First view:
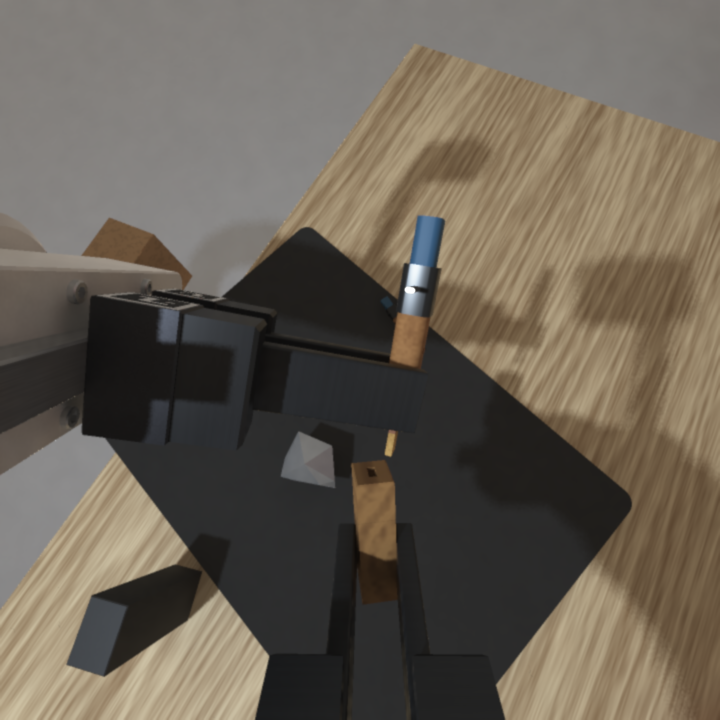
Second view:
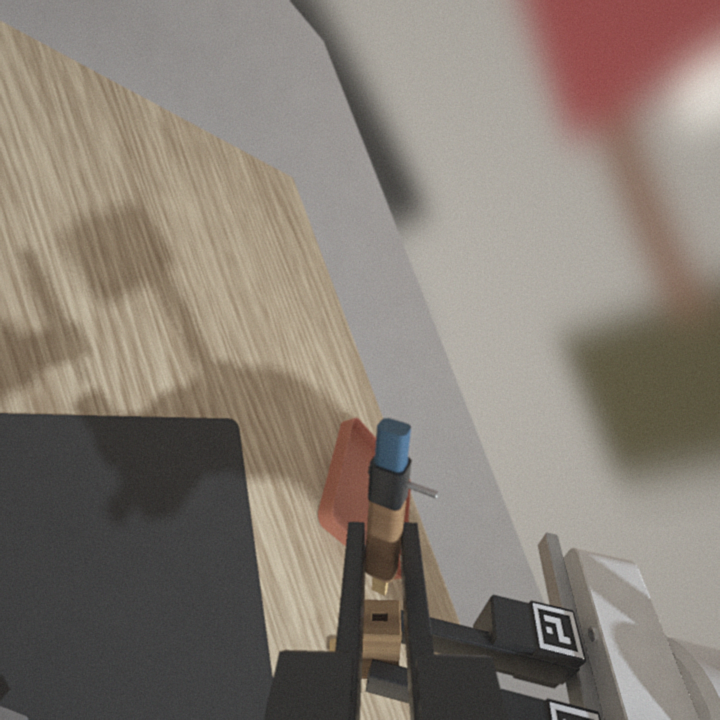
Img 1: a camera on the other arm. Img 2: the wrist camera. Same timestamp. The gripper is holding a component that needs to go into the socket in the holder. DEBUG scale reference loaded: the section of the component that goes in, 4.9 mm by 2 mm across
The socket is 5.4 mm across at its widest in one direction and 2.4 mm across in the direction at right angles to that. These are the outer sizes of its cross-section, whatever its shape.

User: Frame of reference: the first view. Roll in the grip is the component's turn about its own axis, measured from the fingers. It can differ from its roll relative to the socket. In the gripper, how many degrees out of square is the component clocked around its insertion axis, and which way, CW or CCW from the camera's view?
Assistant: 24° CW
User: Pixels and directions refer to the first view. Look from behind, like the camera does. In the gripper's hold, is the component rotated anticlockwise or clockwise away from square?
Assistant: It's rotated clockwise by 24 degrees.
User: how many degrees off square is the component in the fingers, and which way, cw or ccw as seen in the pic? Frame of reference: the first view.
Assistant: 24° cw
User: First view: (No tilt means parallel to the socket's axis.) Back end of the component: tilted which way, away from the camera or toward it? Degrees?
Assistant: Toward the camera, 2°
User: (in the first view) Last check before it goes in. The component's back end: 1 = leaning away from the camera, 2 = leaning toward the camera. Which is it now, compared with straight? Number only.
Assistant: 2
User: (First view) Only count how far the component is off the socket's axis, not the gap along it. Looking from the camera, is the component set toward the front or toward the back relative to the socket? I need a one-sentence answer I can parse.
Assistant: It is set toward the back.
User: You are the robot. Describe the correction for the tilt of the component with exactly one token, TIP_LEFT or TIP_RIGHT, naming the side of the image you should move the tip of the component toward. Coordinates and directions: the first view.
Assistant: TIP_RIGHT
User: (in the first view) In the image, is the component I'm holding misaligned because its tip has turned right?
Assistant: No
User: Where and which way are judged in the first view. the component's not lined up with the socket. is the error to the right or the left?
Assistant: to the right
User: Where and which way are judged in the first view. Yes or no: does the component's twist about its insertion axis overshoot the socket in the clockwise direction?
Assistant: Yes
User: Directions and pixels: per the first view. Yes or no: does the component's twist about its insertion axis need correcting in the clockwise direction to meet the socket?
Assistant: No
